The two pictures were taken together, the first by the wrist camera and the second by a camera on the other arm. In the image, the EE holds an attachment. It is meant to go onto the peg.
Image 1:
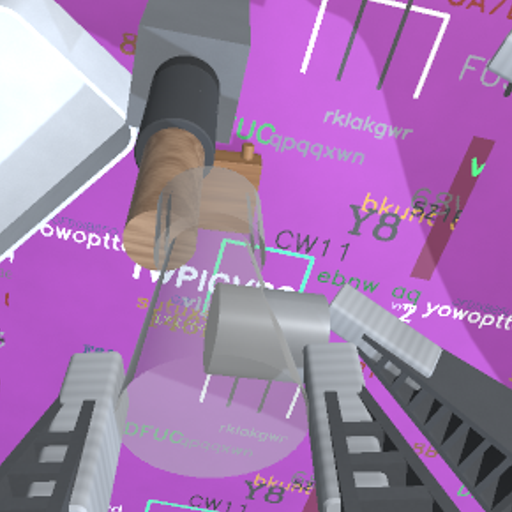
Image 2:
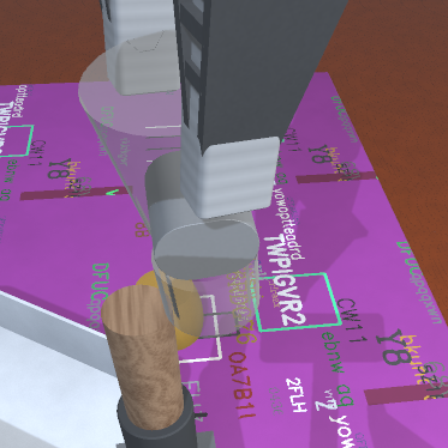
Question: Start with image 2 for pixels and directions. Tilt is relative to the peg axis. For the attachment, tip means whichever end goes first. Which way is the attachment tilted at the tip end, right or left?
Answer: Right
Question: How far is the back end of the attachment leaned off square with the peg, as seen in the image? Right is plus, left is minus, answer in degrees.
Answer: -5°
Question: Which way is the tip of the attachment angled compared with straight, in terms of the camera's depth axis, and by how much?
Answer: Away from the camera, 4°
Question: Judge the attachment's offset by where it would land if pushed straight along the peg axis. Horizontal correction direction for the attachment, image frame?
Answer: left
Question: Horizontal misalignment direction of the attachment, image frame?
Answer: right
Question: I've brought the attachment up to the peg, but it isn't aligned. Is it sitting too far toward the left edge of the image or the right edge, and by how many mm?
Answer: The right edge, 21.0 mm
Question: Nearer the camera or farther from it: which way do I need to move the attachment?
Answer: Farther from it.
